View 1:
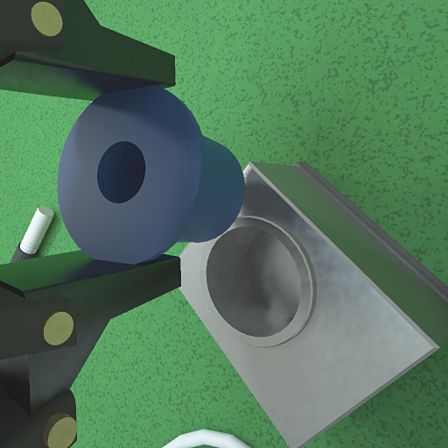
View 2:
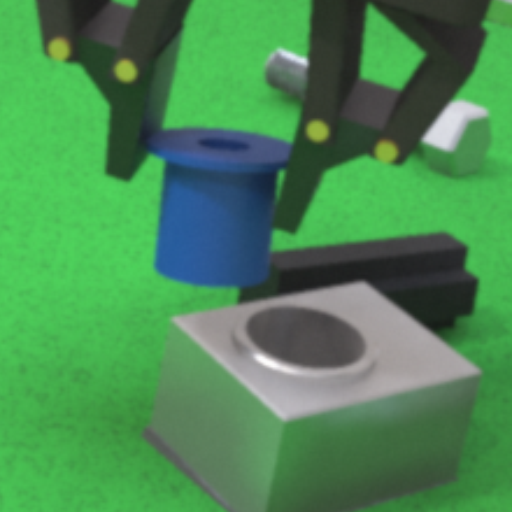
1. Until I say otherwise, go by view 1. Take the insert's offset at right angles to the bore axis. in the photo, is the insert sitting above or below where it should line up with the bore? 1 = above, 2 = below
1

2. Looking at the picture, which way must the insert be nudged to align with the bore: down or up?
Down

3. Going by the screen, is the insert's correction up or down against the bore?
The correction is down on the screen.

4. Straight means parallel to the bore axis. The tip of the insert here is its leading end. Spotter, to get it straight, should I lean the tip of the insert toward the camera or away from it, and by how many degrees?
Toward the camera, 10°

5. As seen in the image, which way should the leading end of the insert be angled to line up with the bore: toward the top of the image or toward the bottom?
top

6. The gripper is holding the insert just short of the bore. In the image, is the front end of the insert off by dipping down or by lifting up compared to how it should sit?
down

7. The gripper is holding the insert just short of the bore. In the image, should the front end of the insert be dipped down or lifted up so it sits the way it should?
up

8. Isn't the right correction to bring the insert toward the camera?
Yes
